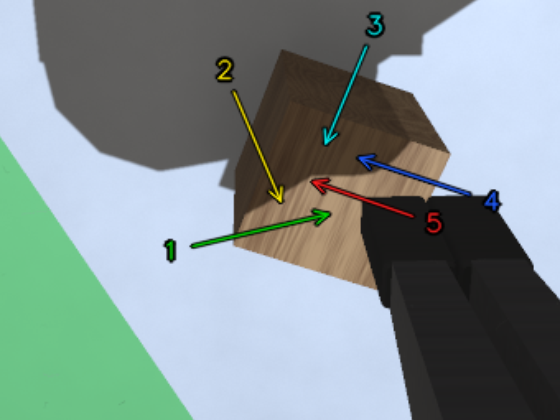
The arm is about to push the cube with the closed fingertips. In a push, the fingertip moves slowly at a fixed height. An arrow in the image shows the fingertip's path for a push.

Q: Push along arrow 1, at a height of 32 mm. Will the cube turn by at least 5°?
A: Yes.
